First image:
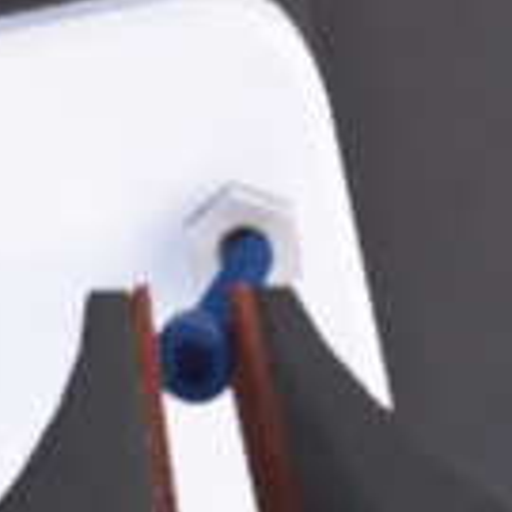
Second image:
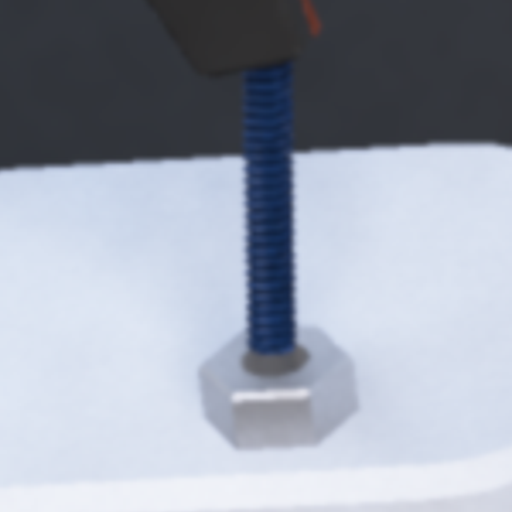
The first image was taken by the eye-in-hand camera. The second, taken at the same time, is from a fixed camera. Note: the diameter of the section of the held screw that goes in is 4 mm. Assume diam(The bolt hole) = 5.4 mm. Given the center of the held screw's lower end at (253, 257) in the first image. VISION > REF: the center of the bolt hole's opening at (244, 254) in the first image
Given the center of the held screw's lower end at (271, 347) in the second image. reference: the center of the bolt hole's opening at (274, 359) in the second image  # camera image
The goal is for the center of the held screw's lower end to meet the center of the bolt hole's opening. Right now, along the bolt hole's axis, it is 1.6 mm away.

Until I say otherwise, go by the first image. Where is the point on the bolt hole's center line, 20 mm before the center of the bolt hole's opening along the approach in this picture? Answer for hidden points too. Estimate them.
(250, 327)
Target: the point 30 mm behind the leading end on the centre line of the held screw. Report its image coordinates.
(193, 359)
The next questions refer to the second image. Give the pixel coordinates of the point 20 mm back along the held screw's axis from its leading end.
(267, 98)
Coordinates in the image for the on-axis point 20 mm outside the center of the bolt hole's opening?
(247, 129)
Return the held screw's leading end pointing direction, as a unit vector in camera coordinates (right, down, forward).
[0.00, 0.93, 0.36]
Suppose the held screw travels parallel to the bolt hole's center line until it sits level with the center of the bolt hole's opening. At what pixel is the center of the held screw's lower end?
(273, 364)
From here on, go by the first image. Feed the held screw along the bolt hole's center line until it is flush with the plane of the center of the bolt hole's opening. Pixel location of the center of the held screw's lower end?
(253, 252)
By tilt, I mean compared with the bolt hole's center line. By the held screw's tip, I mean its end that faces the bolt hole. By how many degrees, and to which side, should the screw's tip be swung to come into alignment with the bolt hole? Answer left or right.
10 degrees, left
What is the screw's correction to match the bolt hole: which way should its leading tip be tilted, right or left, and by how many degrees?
Left, 10 degrees
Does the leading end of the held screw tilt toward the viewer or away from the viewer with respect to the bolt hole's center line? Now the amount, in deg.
Away, 3 degrees
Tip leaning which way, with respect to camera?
Away from the camera.
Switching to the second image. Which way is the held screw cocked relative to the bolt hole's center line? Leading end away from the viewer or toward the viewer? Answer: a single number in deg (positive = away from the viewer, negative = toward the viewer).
-9
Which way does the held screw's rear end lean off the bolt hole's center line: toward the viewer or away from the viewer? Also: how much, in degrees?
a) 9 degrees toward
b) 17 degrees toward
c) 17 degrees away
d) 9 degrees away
d
